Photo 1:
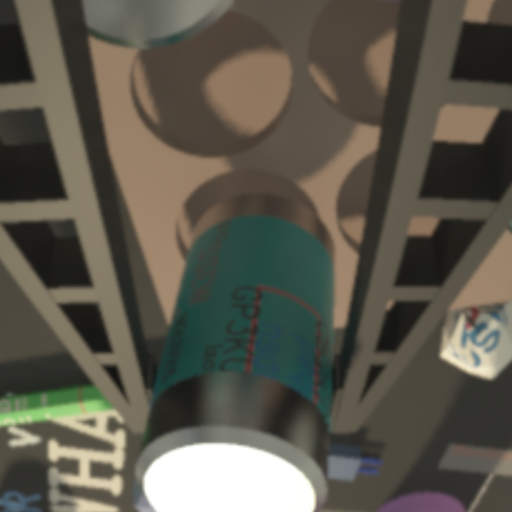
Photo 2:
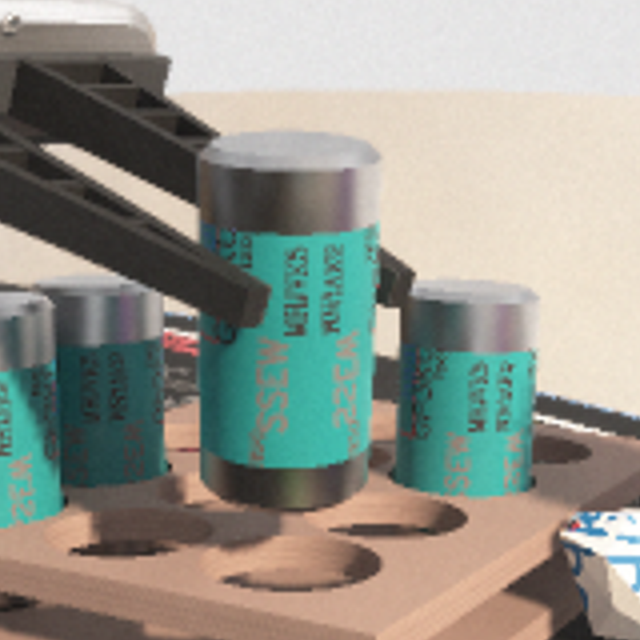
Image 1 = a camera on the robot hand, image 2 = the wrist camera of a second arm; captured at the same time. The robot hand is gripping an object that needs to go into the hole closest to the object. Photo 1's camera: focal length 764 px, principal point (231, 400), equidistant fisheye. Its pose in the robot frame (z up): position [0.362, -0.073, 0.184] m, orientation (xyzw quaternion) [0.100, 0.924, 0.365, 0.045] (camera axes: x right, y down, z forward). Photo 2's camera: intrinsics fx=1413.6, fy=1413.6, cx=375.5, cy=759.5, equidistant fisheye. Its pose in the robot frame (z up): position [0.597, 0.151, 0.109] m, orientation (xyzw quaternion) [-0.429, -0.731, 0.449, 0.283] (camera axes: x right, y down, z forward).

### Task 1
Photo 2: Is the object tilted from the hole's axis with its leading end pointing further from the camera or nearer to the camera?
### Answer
Further

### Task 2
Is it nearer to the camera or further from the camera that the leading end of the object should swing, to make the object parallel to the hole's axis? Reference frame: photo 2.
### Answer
Nearer

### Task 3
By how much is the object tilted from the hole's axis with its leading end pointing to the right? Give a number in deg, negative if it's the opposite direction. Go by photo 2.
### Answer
0

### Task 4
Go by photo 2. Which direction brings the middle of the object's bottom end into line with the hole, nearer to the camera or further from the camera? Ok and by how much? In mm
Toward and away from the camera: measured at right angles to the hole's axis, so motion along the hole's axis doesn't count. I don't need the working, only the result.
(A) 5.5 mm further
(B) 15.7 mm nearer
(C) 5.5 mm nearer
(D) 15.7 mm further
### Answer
C

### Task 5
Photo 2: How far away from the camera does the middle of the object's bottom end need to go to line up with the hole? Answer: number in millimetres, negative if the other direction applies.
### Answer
-5.5

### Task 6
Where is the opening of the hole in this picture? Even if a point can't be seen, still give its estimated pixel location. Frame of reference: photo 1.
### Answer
(248, 234)

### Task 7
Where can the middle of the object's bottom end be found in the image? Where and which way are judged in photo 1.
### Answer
(263, 247)

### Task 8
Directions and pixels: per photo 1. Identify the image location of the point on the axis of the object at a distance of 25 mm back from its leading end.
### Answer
(252, 326)

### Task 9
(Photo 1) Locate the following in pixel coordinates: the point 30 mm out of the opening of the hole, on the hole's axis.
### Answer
(250, 308)

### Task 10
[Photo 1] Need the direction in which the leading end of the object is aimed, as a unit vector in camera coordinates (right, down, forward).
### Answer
[0.11, -0.76, 0.64]

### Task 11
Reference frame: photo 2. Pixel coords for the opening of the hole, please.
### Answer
(290, 561)

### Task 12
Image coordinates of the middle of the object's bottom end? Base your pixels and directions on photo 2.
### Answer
(284, 483)

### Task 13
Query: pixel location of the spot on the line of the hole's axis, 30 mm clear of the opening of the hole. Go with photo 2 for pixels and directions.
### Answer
(291, 405)

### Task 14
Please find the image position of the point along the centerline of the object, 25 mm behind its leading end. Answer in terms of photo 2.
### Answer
(286, 358)

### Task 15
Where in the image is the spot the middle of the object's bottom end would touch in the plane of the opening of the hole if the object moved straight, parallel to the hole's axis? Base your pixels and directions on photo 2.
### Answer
(283, 552)

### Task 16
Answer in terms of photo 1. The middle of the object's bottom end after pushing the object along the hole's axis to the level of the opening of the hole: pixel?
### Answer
(262, 217)

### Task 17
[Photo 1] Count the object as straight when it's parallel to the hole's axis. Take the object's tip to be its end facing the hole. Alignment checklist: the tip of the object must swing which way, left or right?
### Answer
left

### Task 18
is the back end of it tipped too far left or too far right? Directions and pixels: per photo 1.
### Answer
left
